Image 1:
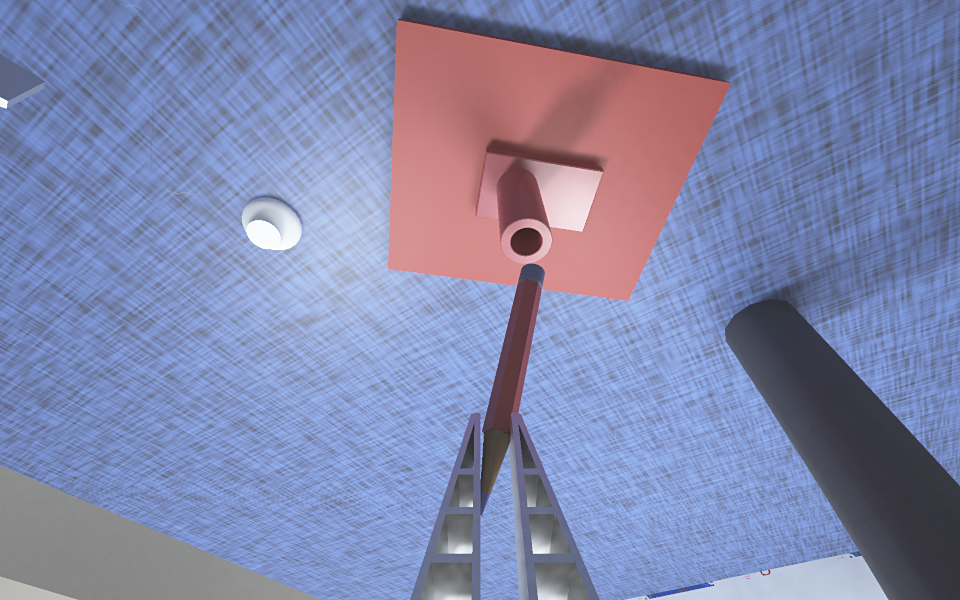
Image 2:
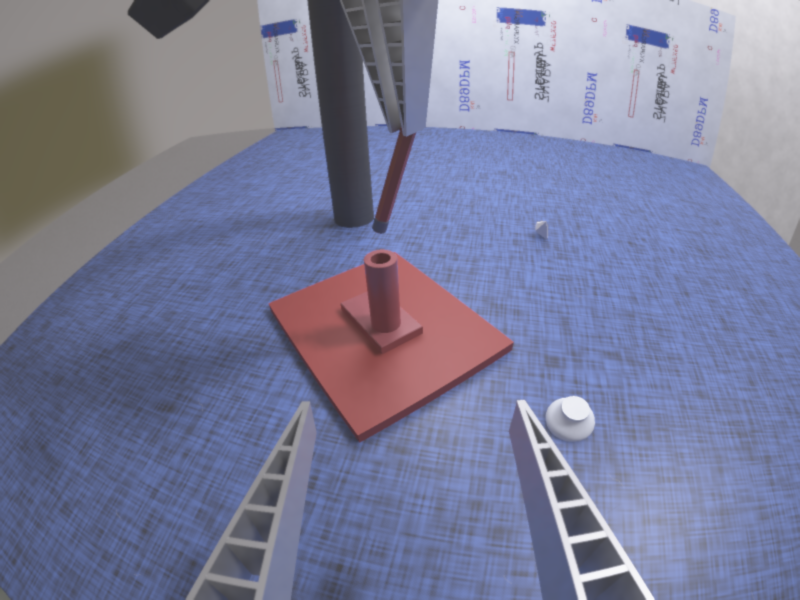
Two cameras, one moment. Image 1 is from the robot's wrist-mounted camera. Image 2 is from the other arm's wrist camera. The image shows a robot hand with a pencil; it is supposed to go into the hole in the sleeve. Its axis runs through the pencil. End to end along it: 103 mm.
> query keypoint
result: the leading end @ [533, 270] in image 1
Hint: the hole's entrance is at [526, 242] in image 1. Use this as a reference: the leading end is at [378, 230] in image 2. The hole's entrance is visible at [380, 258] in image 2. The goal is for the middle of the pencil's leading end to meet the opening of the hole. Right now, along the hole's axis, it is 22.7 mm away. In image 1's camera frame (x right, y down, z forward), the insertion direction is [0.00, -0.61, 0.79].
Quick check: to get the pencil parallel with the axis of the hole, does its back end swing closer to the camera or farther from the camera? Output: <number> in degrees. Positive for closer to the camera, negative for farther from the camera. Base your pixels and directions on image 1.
9
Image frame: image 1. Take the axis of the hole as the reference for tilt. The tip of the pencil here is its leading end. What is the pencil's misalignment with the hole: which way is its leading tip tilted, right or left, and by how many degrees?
Right, 16 degrees
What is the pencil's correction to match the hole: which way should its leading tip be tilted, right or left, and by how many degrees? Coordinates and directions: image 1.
Left, 16 degrees
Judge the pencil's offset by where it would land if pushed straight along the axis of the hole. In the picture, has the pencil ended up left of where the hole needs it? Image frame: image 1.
No
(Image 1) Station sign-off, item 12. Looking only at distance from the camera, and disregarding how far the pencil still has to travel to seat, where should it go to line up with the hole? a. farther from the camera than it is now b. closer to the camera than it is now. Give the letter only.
b
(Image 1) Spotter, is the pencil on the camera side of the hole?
No
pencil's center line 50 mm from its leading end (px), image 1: [513, 364]
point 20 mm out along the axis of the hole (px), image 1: [530, 264]
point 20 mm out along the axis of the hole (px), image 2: [378, 235]
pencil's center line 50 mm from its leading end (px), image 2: [396, 168]
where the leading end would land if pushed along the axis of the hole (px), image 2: [381, 256]
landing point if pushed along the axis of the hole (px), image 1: [528, 245]
